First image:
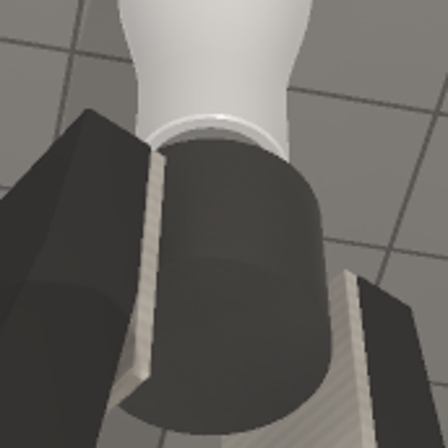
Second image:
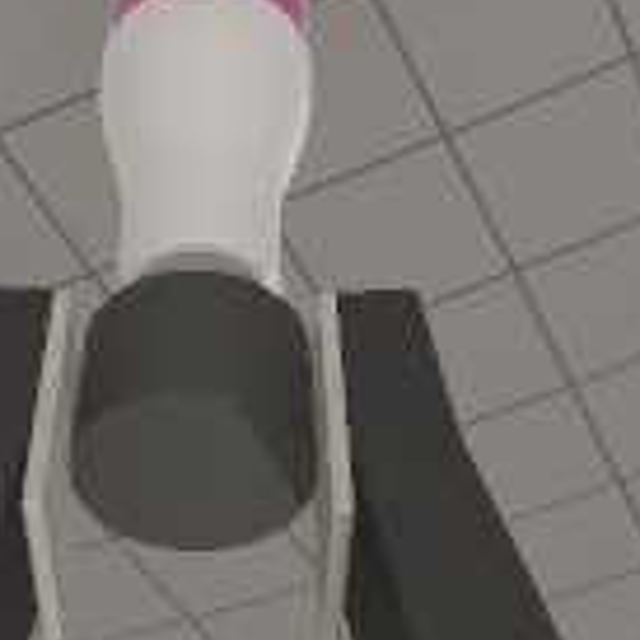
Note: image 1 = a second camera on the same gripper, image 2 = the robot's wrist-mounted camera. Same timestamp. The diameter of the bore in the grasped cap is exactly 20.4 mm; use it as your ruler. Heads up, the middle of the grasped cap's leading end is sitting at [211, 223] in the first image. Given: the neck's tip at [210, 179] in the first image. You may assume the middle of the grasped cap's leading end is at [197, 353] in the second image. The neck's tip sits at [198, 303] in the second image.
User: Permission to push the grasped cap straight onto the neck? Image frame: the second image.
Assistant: Yes. It's lined up and straight, so slide it straight on.
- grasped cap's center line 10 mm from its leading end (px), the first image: [210, 289]
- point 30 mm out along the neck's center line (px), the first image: [205, 383]
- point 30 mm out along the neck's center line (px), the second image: [192, 502]
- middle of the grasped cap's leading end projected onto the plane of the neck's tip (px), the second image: [198, 306]
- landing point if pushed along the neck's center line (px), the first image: [212, 177]
